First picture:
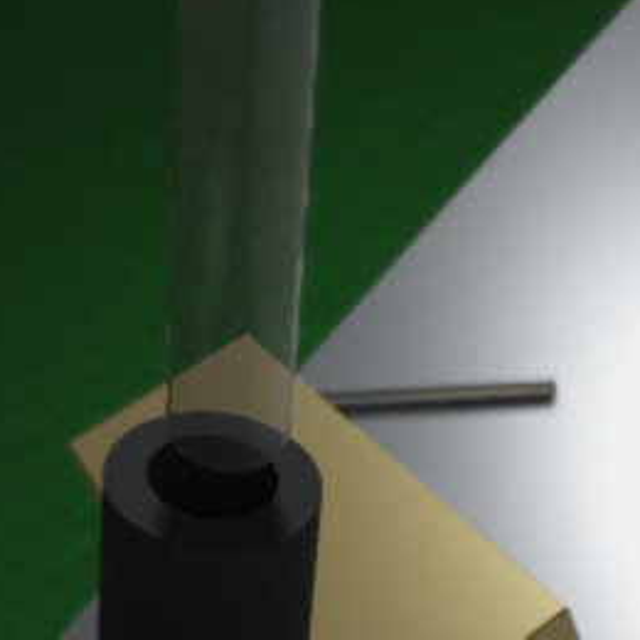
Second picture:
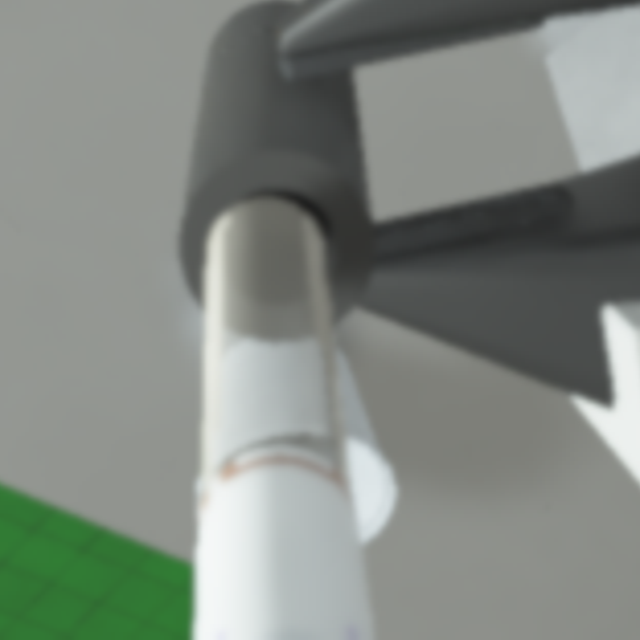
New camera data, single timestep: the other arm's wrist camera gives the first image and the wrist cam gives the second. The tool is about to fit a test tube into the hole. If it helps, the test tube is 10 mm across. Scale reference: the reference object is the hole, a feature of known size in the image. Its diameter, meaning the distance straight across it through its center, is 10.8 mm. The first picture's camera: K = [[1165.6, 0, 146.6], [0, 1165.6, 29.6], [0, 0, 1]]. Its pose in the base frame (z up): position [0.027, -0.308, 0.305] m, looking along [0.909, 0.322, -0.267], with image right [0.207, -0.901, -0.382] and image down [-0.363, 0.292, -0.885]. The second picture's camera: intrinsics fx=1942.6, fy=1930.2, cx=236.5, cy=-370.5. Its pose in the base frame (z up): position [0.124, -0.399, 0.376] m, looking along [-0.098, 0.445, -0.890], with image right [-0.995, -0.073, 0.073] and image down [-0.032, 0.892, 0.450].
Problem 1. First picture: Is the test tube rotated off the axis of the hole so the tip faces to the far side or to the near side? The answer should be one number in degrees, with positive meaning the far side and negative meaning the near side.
2
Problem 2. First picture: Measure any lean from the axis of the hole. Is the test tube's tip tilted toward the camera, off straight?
No.
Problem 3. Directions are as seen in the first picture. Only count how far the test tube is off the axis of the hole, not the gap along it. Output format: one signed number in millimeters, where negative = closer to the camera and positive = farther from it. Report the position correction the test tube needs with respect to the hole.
-0.9
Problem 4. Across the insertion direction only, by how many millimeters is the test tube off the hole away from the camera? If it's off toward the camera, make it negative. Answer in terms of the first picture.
+0.9 mm
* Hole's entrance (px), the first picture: [212, 474]
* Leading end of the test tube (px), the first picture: [227, 436]
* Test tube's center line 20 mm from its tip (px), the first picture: [238, 210]
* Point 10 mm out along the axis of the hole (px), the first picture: [219, 364]
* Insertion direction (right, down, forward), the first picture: [-0.04, 0.96, 0.26]
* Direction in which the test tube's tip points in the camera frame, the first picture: [-0.02, 0.96, 0.29]
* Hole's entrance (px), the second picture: [276, 247]
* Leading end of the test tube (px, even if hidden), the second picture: [265, 249]
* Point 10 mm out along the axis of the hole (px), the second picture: [276, 290]
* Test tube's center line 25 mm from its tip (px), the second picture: [271, 373]
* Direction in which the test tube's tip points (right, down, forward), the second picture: [0.00, -0.06, 1.00]
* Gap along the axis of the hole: 3.0 mm
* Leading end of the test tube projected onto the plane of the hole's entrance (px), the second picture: [265, 236]
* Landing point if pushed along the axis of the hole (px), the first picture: [225, 468]
